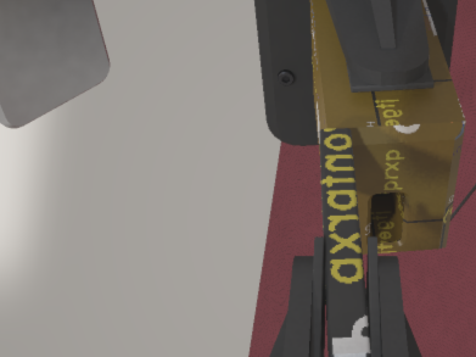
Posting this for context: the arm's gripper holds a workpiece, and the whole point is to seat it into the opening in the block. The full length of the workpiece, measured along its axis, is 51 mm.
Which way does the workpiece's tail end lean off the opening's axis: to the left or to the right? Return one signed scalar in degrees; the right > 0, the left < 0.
-2
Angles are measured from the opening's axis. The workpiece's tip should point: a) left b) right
a
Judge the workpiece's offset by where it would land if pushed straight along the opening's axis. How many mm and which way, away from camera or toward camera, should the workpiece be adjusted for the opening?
21.9 mm away from the camera.
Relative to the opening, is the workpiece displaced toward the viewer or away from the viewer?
Toward the viewer
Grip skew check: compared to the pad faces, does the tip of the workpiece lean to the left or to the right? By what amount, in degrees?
left, 3 degrees
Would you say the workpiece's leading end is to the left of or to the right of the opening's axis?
left
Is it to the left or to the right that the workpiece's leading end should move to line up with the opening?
right
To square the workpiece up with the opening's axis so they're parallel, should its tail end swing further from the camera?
yes
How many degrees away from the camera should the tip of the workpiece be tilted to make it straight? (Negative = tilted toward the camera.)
-2°
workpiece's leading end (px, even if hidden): [335, 155]
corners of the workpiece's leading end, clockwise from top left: [322, 129], [347, 128], [347, 180], [324, 181]
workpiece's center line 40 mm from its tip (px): [346, 324]
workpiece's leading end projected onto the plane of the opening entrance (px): [335, 152]
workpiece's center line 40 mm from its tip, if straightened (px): [356, 326]
